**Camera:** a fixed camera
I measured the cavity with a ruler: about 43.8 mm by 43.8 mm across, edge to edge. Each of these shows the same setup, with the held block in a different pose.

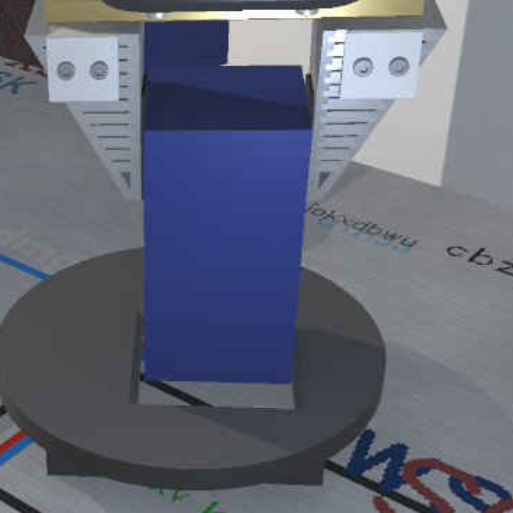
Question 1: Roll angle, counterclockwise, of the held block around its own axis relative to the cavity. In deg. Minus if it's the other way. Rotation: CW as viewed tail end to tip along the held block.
0

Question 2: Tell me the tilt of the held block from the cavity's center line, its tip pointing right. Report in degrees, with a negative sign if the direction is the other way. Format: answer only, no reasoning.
0

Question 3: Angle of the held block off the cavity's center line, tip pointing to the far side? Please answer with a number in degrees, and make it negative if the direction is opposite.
0
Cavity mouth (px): [215, 355]
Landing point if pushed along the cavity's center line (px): [215, 355]

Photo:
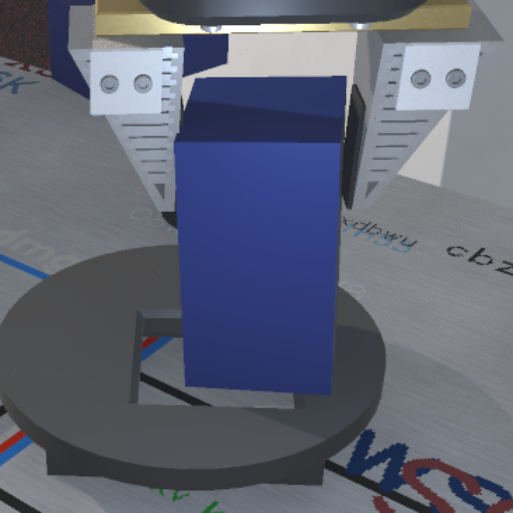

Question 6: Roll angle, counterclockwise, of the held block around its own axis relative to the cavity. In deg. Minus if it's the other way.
-7

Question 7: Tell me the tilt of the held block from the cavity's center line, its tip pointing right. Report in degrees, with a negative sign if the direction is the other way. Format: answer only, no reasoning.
3
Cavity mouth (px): [215, 355]
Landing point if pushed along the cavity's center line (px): [263, 353]

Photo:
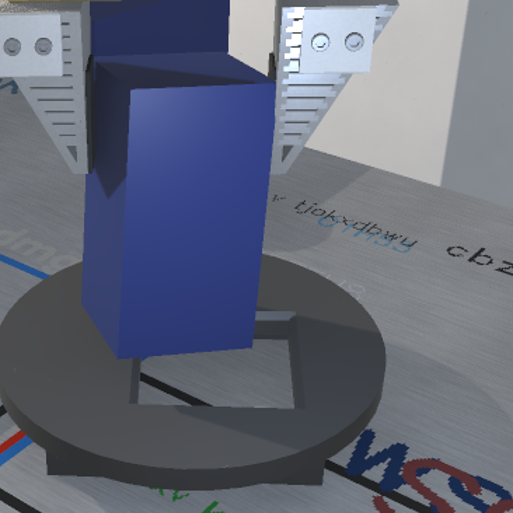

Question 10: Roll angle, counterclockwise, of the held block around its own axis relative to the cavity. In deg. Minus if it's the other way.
19

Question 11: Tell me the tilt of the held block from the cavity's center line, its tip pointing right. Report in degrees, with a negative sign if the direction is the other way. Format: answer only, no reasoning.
-3

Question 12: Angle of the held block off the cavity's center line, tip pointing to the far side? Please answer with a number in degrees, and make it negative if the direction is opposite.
-10
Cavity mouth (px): [215, 355]
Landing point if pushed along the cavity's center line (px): [163, 339]

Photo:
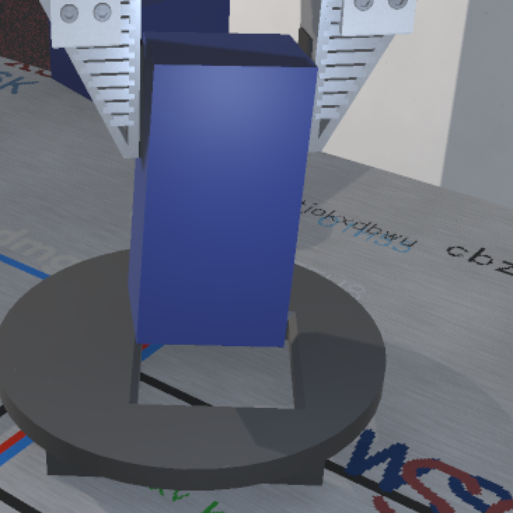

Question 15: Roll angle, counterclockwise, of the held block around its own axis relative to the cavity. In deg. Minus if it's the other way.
6

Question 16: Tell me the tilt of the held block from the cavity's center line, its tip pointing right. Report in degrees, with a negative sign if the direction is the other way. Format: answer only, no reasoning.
-3

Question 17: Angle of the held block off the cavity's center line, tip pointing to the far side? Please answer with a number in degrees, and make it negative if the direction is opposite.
-10
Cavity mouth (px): [215, 355]
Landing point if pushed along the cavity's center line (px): [200, 355]

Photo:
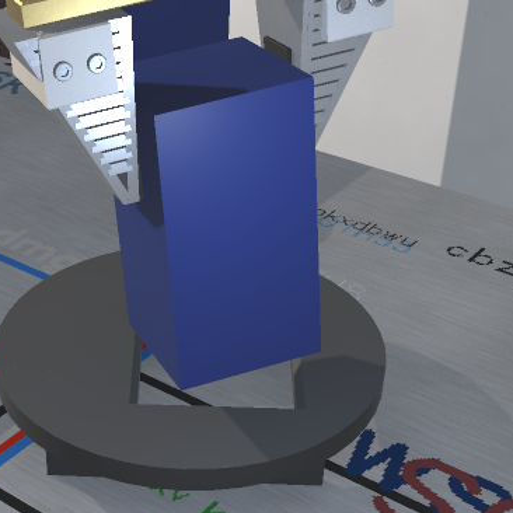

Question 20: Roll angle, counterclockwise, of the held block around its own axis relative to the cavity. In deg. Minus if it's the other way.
23

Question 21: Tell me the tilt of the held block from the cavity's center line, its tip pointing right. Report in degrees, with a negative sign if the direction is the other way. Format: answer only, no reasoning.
6

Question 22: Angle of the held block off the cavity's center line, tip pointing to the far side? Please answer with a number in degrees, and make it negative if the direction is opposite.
-4
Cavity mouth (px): [215, 355]
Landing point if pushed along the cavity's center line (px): [219, 379]

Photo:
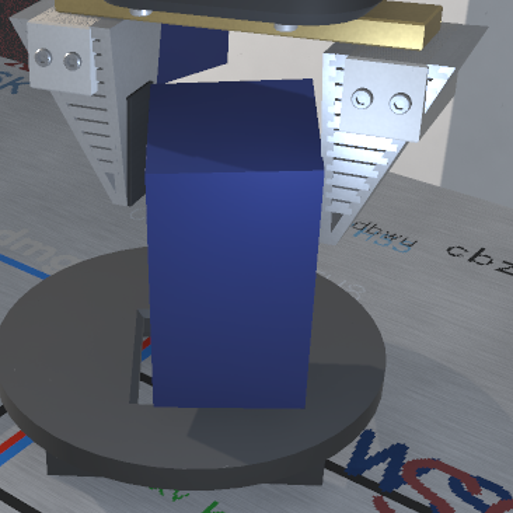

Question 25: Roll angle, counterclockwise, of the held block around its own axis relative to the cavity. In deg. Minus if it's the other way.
0

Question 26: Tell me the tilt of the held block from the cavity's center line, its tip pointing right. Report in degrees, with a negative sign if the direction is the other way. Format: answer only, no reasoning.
1

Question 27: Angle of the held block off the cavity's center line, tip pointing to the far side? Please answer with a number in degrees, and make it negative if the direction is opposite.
7
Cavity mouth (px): [215, 355]
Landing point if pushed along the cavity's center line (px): [226, 381]

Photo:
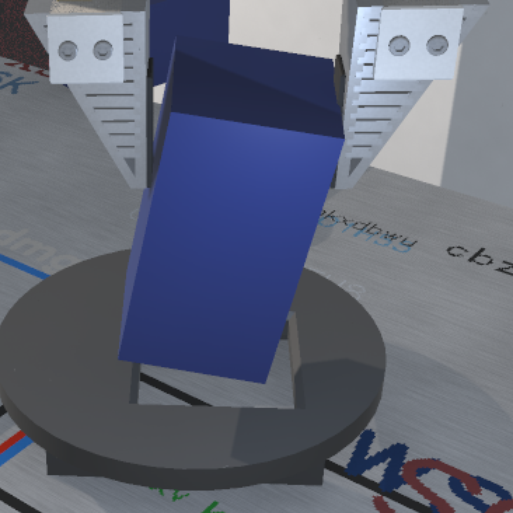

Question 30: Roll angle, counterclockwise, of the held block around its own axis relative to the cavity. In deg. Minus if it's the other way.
0

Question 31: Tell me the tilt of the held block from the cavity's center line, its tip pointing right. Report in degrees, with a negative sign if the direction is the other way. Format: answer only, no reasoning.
-10

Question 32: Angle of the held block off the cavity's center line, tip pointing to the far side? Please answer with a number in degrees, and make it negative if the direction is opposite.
4
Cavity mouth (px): [215, 355]
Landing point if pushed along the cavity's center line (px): [191, 370]

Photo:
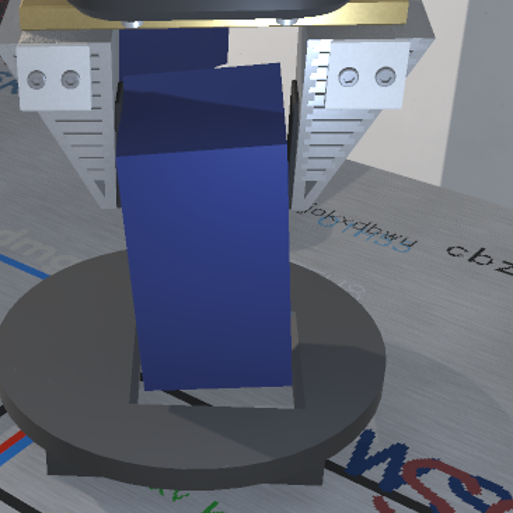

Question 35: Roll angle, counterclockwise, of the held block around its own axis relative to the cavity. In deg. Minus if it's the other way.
0

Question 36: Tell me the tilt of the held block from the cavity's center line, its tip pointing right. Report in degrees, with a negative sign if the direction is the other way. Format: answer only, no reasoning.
5

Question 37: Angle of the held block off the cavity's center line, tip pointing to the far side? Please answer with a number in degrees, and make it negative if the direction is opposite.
6
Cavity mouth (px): [215, 355]
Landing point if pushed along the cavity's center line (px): [216, 362]
